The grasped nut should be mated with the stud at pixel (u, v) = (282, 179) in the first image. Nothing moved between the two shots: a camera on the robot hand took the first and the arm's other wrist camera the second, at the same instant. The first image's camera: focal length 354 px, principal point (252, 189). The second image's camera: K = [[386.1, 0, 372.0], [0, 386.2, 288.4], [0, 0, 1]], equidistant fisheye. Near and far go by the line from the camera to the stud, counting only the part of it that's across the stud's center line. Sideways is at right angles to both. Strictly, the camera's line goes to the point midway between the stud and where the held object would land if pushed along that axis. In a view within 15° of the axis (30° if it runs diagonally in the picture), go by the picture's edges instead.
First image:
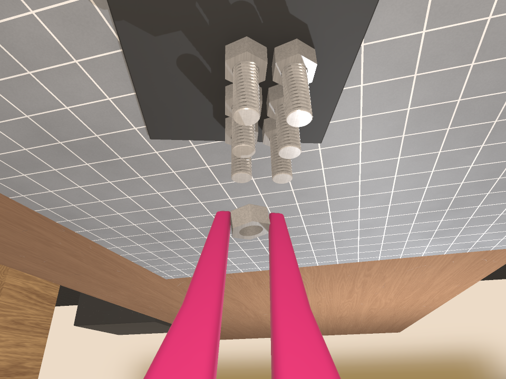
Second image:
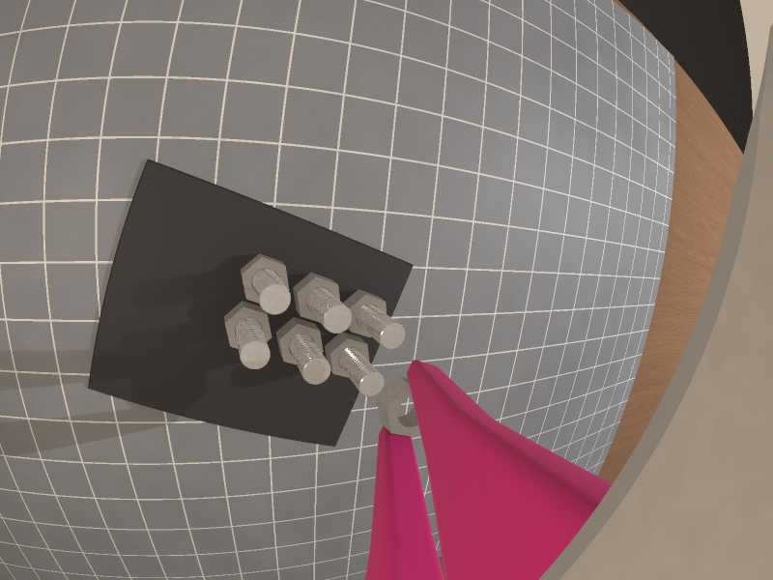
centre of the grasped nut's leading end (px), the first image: (248, 213)
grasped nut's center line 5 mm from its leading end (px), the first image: (249, 223)
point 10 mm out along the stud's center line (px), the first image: (283, 198)
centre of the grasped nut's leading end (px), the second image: (400, 402)
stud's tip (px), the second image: (393, 336)
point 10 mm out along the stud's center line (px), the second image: (406, 347)
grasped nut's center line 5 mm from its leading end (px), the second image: (407, 407)
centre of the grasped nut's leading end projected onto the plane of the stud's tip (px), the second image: (379, 378)
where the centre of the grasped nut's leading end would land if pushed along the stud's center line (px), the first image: (247, 180)
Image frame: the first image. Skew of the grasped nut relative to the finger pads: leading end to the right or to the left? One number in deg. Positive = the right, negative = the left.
-11
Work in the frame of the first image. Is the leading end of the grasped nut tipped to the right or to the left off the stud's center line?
left
